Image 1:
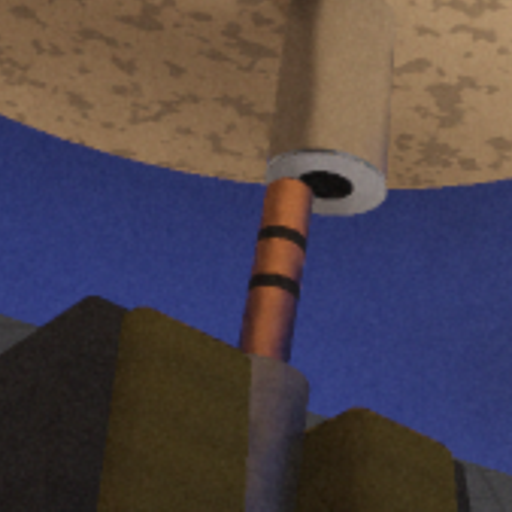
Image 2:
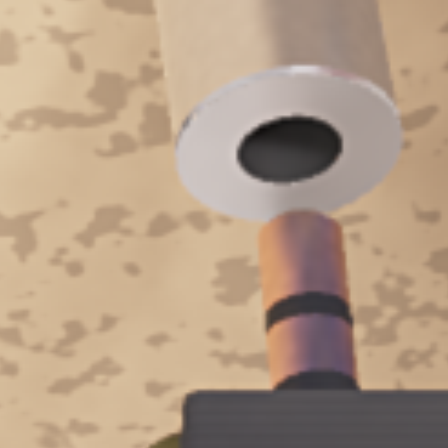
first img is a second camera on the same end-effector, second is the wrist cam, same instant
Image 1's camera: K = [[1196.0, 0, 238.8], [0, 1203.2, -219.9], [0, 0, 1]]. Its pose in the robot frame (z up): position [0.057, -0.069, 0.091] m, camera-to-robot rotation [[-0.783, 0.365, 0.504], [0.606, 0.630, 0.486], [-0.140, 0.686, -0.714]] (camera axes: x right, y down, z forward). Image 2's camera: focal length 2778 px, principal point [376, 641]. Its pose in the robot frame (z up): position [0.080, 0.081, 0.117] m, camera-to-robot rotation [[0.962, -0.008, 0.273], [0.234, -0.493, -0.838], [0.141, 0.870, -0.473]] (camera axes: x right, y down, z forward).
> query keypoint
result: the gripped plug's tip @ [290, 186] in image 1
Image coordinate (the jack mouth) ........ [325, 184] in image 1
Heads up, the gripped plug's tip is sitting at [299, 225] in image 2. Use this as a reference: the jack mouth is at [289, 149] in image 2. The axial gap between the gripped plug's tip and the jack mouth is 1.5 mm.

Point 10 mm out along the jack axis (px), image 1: [312, 320]
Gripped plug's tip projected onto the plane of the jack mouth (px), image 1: [293, 168]
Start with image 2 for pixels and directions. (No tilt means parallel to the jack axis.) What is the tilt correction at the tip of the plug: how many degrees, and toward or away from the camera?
5° away from the camera
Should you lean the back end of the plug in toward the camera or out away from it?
toward
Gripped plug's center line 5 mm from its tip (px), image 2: [309, 332]
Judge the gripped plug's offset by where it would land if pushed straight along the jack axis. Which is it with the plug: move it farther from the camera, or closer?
Move it closer to the camera, 3.0 mm.
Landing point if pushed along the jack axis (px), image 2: [294, 196]
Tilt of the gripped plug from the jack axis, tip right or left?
Right
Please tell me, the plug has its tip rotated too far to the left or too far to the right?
Too far to the right.
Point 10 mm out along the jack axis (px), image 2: [322, 356]
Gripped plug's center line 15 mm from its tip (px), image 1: [256, 395]
